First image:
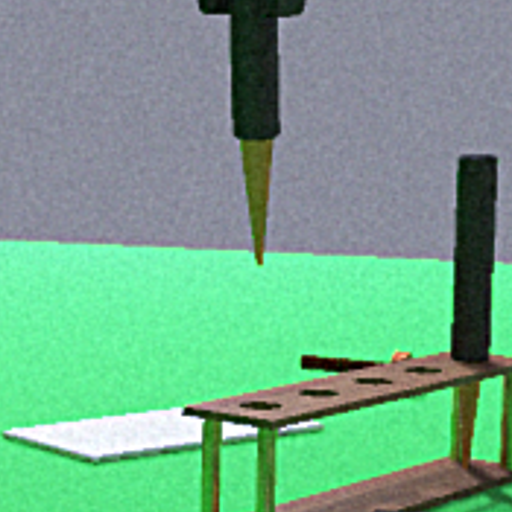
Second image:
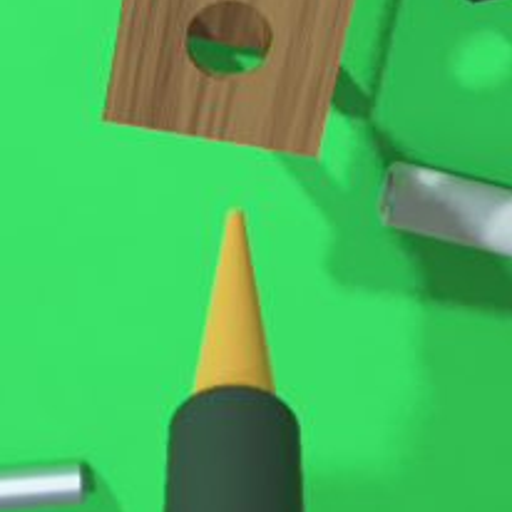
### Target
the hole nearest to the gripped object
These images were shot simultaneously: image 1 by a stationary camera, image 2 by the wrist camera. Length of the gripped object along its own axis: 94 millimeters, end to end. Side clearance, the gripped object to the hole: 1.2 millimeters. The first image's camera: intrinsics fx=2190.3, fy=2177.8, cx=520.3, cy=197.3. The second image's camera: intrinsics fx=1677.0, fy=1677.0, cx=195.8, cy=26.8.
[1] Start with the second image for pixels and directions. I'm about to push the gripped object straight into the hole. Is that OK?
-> No. Swing the gripped object's tail end 6° closer to the camera, pivoting on its leading end. Move the gripped object 4.8 mm closer to the camera. Then slide it straight in.
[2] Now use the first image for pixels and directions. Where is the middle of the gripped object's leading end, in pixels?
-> (259, 265)
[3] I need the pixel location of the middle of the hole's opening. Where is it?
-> (260, 405)
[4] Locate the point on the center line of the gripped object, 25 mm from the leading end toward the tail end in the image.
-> (257, 169)
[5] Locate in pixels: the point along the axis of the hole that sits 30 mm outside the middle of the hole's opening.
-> (264, 290)
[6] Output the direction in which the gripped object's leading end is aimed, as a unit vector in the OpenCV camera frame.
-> [0.00, 0.98, 0.19]
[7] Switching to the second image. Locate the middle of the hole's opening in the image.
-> (229, 41)
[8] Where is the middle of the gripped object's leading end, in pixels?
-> (235, 215)
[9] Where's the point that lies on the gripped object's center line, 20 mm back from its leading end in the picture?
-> (234, 335)
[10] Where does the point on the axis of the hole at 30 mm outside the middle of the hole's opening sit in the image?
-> (228, 147)
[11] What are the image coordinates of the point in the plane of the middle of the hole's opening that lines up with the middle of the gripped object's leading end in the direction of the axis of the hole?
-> (235, 75)
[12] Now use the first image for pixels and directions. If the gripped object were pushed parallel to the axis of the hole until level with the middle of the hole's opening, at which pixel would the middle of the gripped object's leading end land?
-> (255, 408)
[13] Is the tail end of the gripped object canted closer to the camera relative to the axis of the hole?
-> Yes
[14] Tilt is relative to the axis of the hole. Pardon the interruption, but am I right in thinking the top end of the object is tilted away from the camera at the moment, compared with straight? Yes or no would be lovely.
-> No
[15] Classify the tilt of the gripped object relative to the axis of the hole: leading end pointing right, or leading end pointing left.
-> Right
